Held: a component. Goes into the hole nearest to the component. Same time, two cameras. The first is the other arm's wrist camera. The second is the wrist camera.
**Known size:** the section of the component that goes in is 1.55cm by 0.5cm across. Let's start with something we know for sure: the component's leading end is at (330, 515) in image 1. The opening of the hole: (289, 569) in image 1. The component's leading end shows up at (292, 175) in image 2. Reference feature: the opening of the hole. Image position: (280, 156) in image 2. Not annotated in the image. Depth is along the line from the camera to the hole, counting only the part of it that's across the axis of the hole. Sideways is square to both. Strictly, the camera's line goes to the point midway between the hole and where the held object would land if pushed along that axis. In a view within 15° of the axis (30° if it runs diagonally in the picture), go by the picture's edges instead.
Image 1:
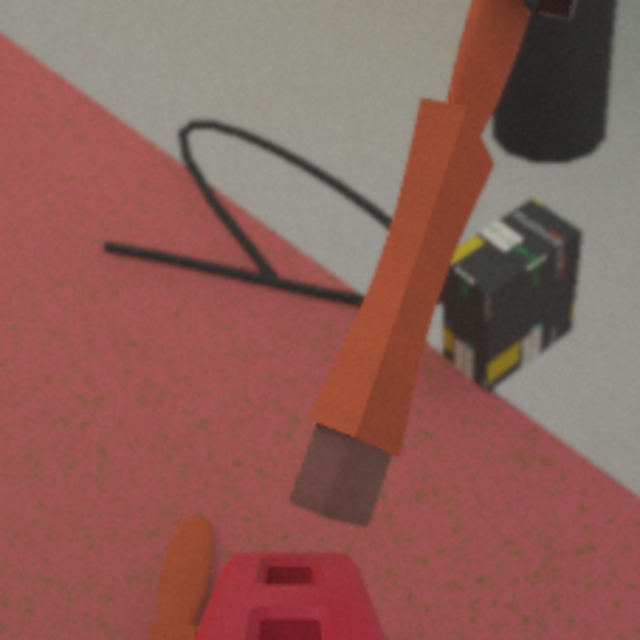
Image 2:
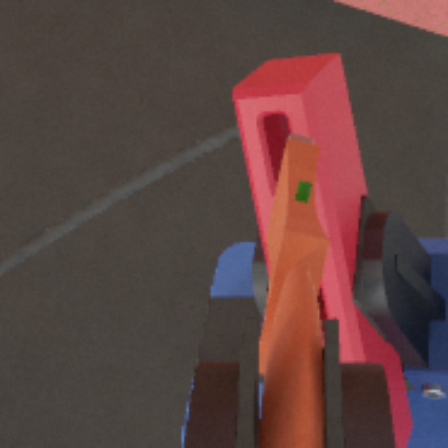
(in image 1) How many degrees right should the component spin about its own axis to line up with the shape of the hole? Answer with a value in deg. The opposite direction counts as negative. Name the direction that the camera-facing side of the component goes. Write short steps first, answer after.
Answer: Across its tip, its midline runs from (311, 507) to (349, 523)
Matched to the hole, that would run from (309, 507) to (350, 523)
So it's rolled about 23° left
Answer: 23

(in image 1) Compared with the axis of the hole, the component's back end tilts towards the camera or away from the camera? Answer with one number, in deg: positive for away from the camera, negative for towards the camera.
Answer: 3

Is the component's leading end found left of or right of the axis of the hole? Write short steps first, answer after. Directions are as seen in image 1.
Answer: Tip at (330, 515), hole at (289, 569)
Gap along the axis ≈ 5.8 mm
Pushed straight in, it lands at (330, 572)
Its miss has a component of 40.9 px right
Scale that way ≈ 9.08 px/mm
Offset = 40.9 / 9.08 = 4.5 mm
Answer: Right

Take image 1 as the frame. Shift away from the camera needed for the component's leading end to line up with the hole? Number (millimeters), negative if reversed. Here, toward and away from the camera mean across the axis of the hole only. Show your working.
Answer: Image 1: tip at (330, 515), hole at (289, 569)
Image 2: tip at (292, 175), hole at (280, 156)
Let g be the gap along the axis, d the offset away from image 1's camera, and s the offset to the right in image 1
s ≈ 4.5 mm
In image 1 it looks 5.5 mm out along the axis: 0.99 g + 0.16 d = 5.5
In image 2 it looks 4.0 mm across the axis (right is positive): -0.76 d + 0.65 s = 4.0
Solving: g = 5.8 mm, d = -1.4 mm
Answer: 1.4
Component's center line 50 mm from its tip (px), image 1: (465, 116)
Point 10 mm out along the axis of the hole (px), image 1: (289, 474)
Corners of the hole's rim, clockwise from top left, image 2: (259, 116), (285, 114), (301, 195), (275, 197)
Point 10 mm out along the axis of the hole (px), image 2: (260, 178)
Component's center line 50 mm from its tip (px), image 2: (291, 315)
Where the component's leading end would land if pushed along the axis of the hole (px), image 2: (303, 162)
